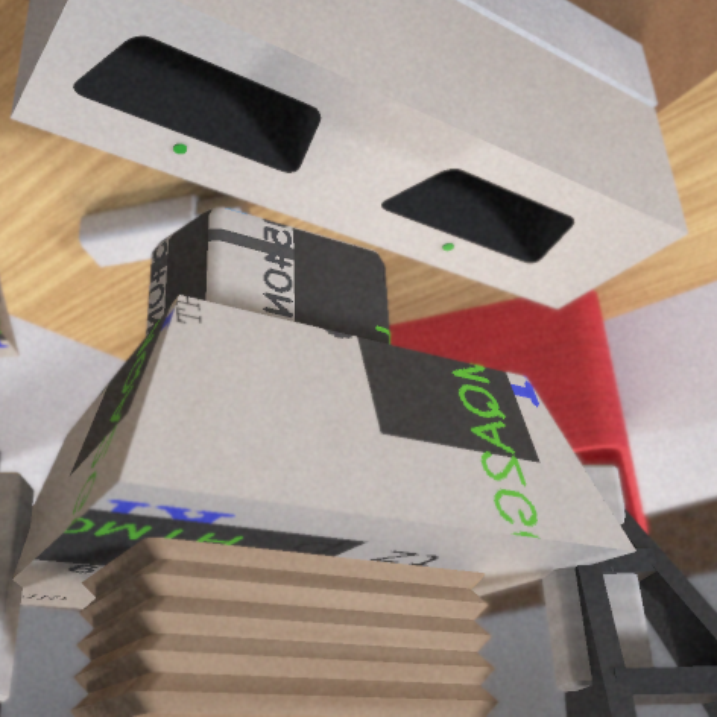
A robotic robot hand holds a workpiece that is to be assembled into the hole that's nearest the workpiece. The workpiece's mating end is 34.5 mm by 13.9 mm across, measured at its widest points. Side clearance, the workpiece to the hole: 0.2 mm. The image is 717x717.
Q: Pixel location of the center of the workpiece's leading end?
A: (281, 253)
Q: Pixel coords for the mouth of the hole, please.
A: (211, 106)
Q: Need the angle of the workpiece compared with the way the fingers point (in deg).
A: 0°
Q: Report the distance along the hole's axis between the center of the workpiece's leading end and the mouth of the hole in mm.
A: 14.9 mm
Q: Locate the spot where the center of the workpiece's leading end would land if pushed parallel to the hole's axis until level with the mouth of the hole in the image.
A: (279, 170)
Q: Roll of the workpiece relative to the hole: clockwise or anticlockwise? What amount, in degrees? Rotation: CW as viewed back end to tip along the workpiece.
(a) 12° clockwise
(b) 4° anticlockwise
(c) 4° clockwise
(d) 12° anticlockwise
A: b
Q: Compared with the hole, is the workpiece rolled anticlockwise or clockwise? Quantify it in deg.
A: Anticlockwise, 4°
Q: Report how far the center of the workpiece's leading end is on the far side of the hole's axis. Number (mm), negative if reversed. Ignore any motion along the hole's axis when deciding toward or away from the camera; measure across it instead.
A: 13.4
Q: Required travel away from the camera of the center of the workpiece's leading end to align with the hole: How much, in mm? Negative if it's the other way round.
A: -13.4
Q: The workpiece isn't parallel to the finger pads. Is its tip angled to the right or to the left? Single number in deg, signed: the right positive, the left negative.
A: 0
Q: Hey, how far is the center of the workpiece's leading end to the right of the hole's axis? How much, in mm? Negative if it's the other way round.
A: 9.7
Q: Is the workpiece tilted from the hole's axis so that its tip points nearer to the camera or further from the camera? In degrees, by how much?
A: Nearer, 1°
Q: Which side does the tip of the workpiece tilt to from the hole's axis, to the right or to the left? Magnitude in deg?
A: 0°
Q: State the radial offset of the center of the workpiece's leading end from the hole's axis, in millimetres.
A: 16.5 mm
